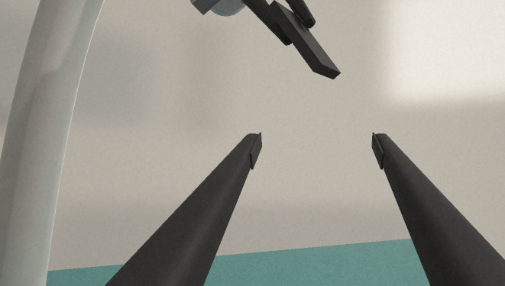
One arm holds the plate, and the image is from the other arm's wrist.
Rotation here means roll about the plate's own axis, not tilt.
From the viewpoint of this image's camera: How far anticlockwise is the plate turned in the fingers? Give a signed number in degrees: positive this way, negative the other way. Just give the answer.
13
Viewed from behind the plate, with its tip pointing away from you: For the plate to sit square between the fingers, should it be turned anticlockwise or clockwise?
anticlockwise
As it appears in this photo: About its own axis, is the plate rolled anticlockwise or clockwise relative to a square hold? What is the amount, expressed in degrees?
13° anticlockwise
